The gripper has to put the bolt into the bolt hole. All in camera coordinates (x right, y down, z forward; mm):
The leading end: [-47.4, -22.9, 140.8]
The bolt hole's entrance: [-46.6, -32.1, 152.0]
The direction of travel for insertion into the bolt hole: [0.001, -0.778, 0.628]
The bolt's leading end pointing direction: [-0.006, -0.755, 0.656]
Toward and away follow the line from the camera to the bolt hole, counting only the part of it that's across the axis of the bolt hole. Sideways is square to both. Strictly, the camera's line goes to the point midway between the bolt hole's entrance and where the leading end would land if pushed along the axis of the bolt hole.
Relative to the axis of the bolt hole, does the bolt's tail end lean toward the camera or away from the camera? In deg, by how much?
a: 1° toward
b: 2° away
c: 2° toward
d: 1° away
c
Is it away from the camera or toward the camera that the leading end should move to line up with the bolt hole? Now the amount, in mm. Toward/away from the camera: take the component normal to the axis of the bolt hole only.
2.3 mm away
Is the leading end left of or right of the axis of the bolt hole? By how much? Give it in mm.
2.0 mm left
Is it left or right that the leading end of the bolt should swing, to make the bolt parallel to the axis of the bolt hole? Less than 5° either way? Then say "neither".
neither
